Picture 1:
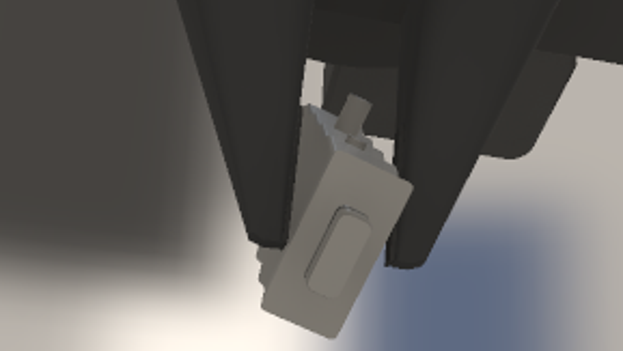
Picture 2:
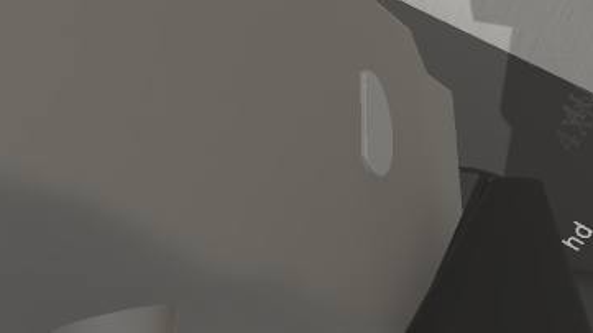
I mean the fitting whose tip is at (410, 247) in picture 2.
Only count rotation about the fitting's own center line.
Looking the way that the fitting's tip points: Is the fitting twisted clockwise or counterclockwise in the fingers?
counterclockwise
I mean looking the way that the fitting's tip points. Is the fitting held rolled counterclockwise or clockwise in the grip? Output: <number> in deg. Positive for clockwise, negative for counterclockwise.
-15
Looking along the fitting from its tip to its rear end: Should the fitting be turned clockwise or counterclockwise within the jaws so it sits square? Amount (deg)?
counterclockwise, 15 degrees
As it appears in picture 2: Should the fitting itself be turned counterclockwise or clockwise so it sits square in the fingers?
clockwise
